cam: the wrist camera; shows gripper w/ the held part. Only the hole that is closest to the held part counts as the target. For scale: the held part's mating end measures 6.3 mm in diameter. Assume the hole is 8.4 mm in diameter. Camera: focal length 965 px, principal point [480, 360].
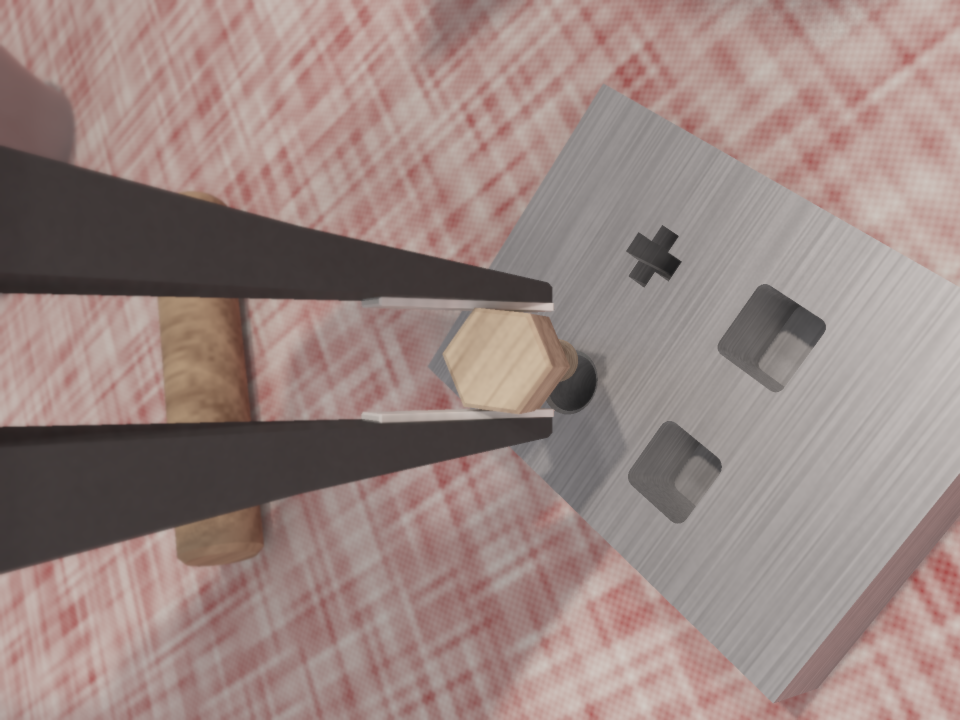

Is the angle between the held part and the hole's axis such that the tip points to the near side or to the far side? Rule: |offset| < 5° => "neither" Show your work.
Tip at [557, 360]
30 mm back along its center line: [497, 360]
If it were straight, that would be at [423, 322]
The difference has a component of 69.5 px to the near side
At about 6.4 px/mm, that's 69.5 / 6.4 = 10.9 mm
Its tail end leans asin(10.9 / 30) = 21° that way, so its tip points to the far side
Answer: far side
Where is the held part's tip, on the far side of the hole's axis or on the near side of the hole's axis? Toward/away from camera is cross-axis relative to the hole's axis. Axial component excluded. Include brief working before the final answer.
Tip at [557, 360], hole at [569, 382]
Gap along the axis ≈ 1.3 mm
Pushed straight in, it lands at [561, 361]
Its miss has a component of 12.6 px to the far side
Scale that way ≈ 5.7 px/mm
Offset = 12.6 / 5.7 = 2.2 mm
Answer: far side
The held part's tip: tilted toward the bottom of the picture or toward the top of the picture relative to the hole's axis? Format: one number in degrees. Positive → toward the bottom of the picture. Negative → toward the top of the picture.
-4
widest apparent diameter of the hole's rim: 57 px
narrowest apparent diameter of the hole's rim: 48 px
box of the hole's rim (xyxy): [545, 353, 594, 410]
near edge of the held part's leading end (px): [577, 365]
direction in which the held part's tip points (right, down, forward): [0.31, 0.00, 0.95]
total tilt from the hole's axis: 22°
